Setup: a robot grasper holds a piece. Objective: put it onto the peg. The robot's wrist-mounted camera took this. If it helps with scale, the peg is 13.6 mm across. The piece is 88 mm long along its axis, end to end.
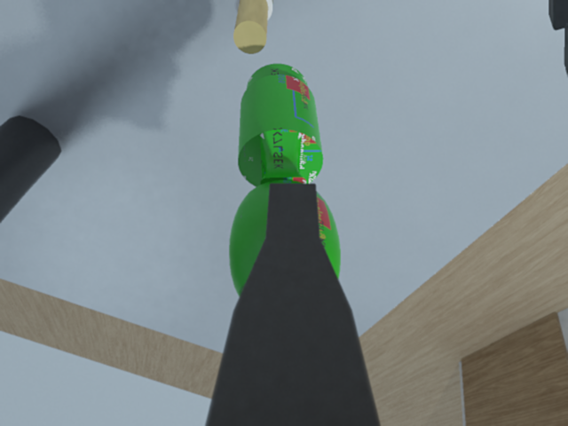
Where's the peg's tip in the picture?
x=250, y=38
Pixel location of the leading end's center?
x=277, y=91
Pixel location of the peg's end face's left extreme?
x=233, y=36
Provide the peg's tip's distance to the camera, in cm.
18.0 cm
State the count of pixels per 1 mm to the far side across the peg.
2.4
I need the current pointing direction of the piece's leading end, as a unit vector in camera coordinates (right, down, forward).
[-0.05, -0.79, 0.61]
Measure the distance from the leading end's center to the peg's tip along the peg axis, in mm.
24.2 mm
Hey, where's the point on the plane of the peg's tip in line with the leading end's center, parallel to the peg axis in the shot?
x=277, y=61
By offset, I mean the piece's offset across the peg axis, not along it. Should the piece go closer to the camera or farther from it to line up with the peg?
Closer
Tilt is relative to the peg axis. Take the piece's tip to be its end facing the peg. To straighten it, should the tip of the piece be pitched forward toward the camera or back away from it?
The tip should be pitched back away from the camera.
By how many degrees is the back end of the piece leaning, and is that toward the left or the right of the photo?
2°, toward the right.
